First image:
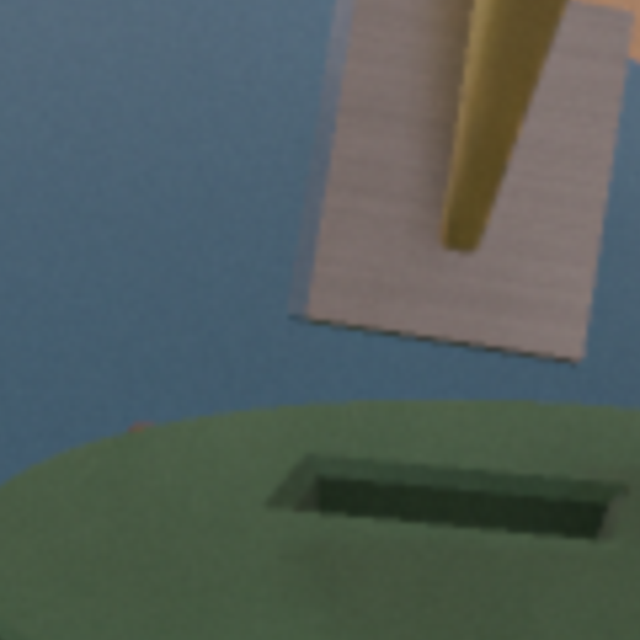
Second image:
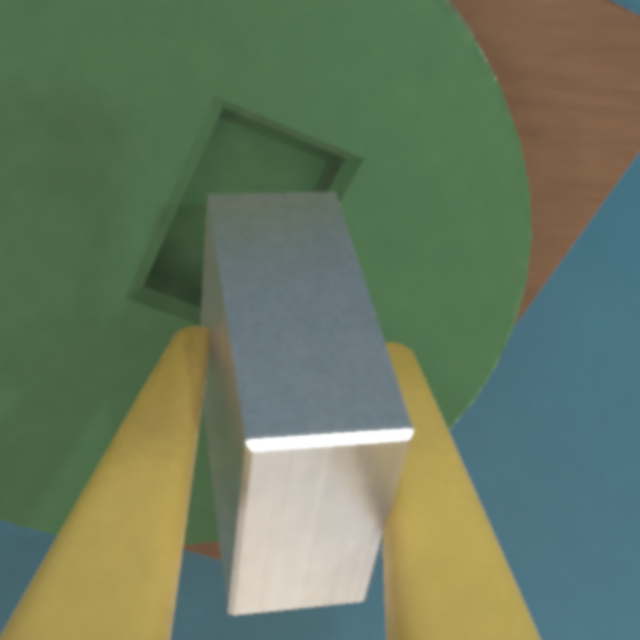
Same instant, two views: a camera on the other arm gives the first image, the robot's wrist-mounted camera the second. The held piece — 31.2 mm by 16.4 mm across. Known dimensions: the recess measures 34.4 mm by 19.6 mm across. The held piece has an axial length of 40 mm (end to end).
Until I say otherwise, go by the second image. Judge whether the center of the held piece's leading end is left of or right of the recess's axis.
Right
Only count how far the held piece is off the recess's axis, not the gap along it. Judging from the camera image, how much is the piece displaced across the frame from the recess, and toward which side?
4.0 mm toward the right
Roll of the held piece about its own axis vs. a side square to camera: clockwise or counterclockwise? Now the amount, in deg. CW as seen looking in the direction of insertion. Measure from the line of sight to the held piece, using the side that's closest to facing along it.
13 deg clockwise
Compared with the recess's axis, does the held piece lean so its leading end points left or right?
Left
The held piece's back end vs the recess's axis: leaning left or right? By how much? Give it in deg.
11 deg right
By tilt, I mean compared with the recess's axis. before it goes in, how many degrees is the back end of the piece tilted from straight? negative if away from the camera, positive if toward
-8°
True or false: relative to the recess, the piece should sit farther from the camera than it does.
True
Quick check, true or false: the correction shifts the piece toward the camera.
False
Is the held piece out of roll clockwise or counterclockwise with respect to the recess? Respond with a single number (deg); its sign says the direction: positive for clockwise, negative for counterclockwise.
-19
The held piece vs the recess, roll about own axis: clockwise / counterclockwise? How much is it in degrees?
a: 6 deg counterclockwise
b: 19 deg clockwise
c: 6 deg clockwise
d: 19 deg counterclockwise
d
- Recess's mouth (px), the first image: (450, 495)
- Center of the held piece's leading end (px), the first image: (430, 342)
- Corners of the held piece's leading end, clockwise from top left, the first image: (291, 320), (542, 359), (574, 364), (309, 323)
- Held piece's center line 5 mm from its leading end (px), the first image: (437, 298)
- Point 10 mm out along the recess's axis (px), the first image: (455, 409)
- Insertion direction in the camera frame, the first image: [-0.05, 0.98, 0.18]
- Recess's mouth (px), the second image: (239, 231)
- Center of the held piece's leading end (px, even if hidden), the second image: (262, 281)
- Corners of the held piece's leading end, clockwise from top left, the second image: (211, 194), (329, 192), (304, 354), (202, 359)
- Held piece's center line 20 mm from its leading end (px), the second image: (284, 391)
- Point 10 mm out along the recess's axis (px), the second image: (234, 267)
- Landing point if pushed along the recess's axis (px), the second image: (266, 220)
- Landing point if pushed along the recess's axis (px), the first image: (423, 485)
